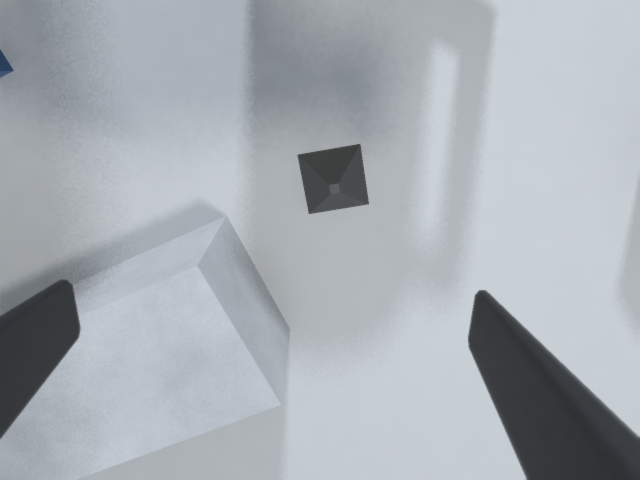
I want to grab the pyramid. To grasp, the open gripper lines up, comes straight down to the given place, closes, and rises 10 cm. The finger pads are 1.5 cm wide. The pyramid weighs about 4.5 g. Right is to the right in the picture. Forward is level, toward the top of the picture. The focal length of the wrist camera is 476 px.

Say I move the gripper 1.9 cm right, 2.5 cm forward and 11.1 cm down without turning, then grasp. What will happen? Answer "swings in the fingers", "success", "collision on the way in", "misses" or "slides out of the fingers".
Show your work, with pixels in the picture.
Open fingertips: [235, 126] and [447, 131]
Their height above the table: 1.1 cm
Way in: clear.
Between the pads: nothing. They close 1.1 cm to the side of it.
Answer: misses
